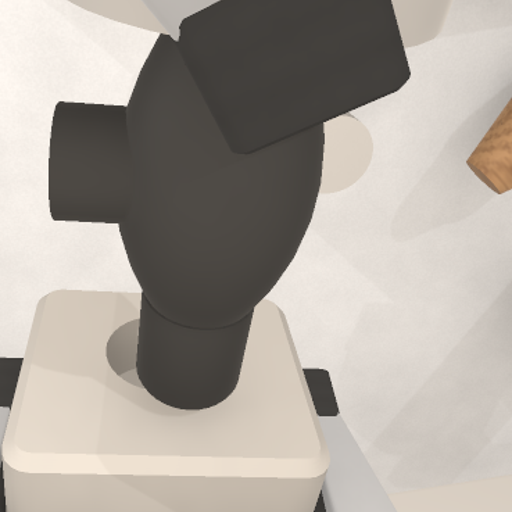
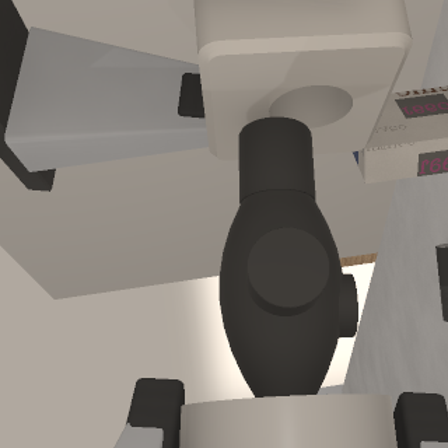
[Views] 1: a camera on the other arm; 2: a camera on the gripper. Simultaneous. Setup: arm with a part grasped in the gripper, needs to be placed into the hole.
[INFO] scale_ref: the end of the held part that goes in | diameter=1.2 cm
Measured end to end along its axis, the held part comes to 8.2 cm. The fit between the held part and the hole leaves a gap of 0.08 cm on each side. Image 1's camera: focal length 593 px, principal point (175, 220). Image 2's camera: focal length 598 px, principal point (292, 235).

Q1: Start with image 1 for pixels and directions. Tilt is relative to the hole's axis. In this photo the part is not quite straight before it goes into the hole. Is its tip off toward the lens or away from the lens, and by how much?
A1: Away from the lens, 3.8°

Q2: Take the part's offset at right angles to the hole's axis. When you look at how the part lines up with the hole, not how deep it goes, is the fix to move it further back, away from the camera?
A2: Yes
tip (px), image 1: (187, 369)
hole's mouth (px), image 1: (159, 351)
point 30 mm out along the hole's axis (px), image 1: (183, 128)
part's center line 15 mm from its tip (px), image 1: (202, 268)
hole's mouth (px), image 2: (311, 108)
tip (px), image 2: (275, 134)
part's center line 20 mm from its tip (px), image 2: (280, 251)
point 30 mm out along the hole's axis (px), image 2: (336, 289)
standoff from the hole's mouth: 2.7 mm
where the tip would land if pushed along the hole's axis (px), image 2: (273, 119)
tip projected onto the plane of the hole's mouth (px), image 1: (185, 387)

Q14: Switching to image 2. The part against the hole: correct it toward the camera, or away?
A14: toward the camera
